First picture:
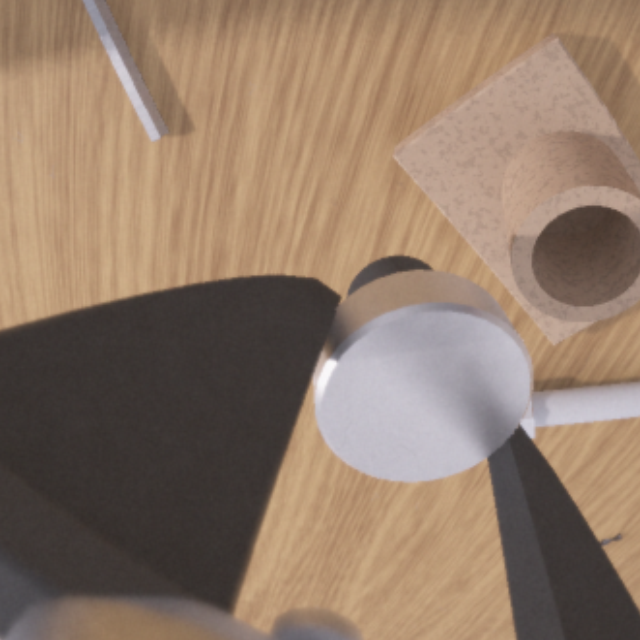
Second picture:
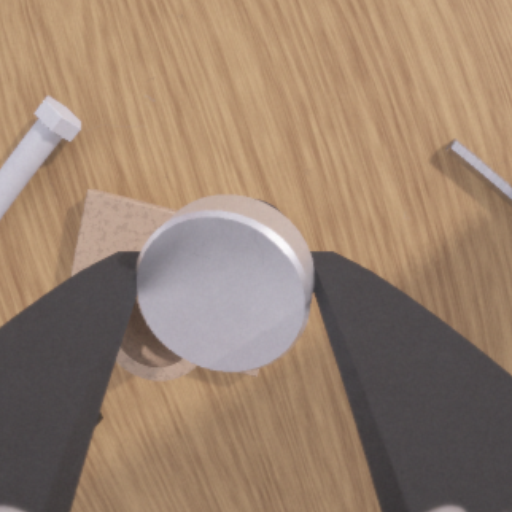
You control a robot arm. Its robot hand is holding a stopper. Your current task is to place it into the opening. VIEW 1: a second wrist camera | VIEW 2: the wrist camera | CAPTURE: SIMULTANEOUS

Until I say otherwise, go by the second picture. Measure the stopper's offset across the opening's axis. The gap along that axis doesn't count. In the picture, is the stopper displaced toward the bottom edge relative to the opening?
No
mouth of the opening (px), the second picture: (153, 327)
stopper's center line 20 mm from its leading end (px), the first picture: (410, 349)
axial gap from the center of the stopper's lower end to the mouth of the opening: 13 mm
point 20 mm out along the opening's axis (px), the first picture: (605, 308)
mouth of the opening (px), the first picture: (589, 258)

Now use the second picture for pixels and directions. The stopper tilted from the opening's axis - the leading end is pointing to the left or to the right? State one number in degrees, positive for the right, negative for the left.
+7

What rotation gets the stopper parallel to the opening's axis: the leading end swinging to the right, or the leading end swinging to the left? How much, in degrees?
left, 7°
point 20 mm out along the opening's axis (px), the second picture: (135, 348)
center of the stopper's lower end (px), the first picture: (395, 301)
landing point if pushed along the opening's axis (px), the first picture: (401, 271)
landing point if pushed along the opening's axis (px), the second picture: (254, 232)

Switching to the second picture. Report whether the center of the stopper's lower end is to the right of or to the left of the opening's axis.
right

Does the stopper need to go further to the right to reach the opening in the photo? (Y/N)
N
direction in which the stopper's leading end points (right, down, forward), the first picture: [-0.18, -0.50, 0.85]

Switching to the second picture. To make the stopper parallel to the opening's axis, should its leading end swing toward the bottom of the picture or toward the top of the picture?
down

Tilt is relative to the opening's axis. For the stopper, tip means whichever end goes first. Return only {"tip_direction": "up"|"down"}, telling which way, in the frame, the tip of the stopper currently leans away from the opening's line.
{"tip_direction": "up"}
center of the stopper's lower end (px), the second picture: (252, 237)

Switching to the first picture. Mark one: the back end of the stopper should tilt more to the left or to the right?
left

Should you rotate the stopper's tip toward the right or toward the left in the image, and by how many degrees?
Toward the right, 15°
